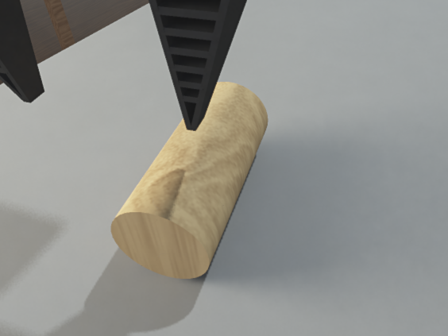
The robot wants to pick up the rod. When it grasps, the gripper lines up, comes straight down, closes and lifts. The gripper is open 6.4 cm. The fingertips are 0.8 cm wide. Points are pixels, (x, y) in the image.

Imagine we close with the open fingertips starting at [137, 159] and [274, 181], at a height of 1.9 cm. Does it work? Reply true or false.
true
